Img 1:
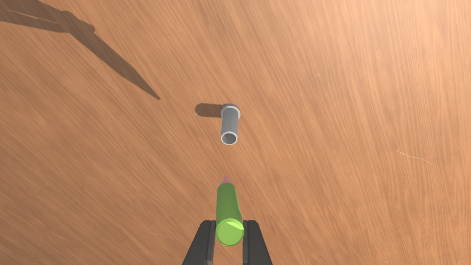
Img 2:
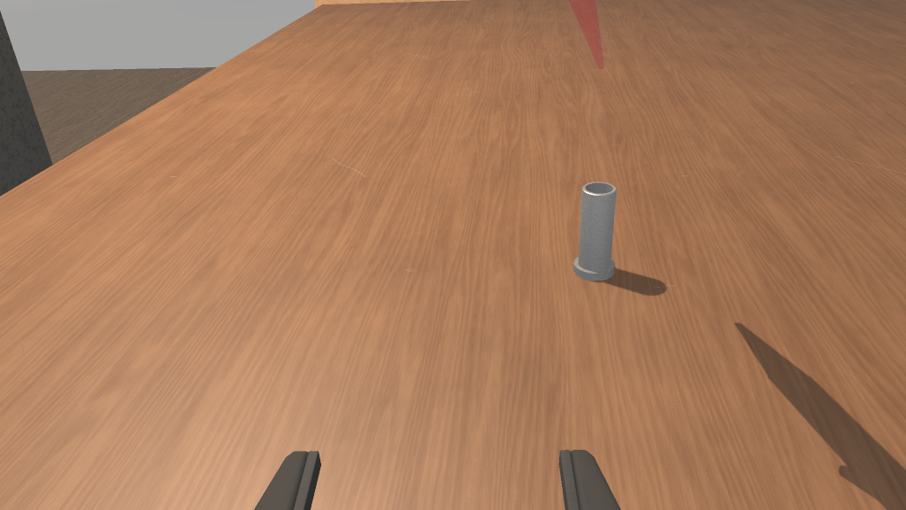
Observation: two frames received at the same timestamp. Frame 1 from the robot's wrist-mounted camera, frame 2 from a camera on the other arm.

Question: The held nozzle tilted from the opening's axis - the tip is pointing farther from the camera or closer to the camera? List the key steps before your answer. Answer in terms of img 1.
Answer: If it were straight, the held nozzle would be seen about 45° from end-on
It's seen about 13° from end-on
Its back end leans 45 - 13 = 32° closer to the camera, so its tip points farther from the camera
=> farther

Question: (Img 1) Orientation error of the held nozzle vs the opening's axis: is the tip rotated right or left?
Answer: left

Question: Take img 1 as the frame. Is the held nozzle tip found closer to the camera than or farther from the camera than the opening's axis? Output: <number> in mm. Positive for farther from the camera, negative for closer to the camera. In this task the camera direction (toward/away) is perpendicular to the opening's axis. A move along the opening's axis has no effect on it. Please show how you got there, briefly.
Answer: Img 1: tip at [225, 177], opening at [229, 138]
Img 2: tip at [601, 67], opening at [599, 188]
Let g be the gap along the axis, d the offset away from img 1's camera, and s the offset to the right in img 1
s ≈ -0.9 mm
In img 1 it looks 27.2 mm out along the axis: 0.62 g + 0.79 d = 27.2
In img 2 it looks 46.7 mm out along the axis: 0.92 g + 0.36 d + 0.15 s = 46.7
Solving: g = 54.0 mm, d = -8.0 mm
=> -8.0

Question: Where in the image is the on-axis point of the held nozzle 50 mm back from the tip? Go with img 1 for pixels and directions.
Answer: [227, 198]

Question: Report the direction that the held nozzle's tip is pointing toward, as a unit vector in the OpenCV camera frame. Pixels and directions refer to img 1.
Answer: [-0.05, -0.08, 1.00]

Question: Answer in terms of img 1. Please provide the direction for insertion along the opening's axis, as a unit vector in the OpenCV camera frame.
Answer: [0.02, -0.60, 0.80]

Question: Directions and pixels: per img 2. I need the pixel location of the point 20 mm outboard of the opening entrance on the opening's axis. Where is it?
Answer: [602, 144]

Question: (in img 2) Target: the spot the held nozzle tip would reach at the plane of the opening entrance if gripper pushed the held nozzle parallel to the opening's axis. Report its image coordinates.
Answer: [593, 194]

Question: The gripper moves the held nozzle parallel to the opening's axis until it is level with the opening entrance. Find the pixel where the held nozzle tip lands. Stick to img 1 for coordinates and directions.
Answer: [228, 131]
